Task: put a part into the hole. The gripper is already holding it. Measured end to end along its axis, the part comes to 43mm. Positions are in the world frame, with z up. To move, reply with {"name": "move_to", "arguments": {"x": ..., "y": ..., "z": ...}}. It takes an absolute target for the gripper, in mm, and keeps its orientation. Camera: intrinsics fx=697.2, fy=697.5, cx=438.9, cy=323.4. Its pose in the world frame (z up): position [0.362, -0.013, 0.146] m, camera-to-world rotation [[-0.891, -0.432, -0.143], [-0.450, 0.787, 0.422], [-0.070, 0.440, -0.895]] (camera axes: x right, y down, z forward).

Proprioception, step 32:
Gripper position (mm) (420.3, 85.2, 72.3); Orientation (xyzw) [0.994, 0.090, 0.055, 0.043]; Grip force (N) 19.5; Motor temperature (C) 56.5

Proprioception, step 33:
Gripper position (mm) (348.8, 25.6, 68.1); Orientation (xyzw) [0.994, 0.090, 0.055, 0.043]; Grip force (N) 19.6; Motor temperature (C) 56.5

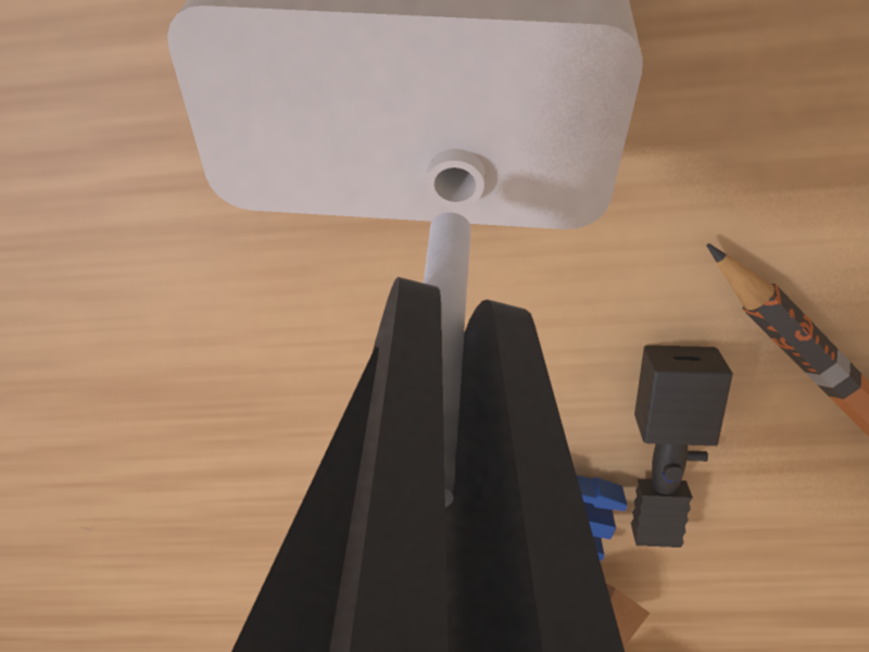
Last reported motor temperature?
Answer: 56.5 C
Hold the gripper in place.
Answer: {"name": "move_to", "arguments": {"x": 348.8, "y": 25.6, "z": 68.1}}
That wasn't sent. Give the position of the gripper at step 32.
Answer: (420.3, 85.2, 72.3)
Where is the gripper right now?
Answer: (348.8, 25.6, 68.1)
